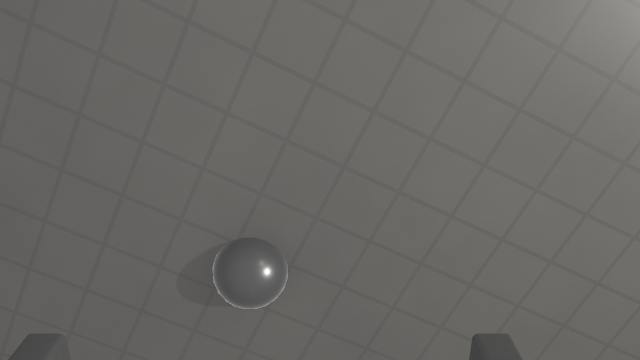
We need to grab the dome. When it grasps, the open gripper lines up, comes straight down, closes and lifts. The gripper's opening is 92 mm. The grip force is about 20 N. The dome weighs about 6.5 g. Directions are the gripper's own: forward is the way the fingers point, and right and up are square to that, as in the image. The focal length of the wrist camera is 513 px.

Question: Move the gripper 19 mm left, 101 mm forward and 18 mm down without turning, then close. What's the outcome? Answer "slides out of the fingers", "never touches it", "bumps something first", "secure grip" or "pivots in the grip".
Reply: never touches it
